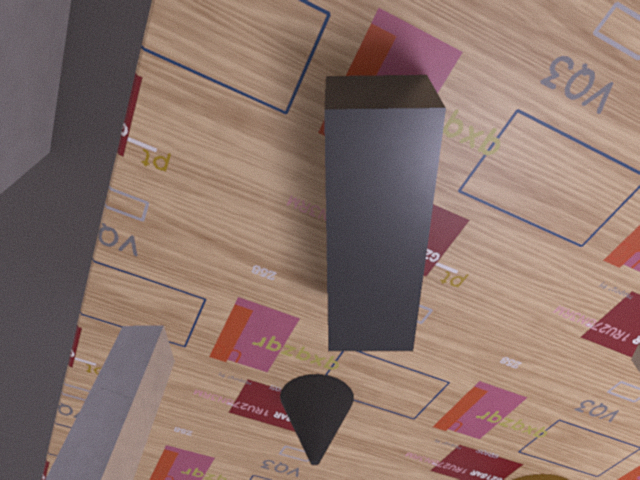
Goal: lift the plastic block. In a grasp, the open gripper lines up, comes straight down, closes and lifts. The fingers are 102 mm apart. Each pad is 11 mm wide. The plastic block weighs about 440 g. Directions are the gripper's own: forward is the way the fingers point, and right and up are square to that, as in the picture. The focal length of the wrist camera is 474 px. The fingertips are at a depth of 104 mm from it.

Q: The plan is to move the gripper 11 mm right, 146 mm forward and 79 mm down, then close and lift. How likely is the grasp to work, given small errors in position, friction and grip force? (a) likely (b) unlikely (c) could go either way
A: a

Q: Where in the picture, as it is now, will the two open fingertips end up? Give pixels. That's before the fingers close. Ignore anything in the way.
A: (291, 246) and (471, 244)

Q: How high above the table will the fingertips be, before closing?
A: 49 mm
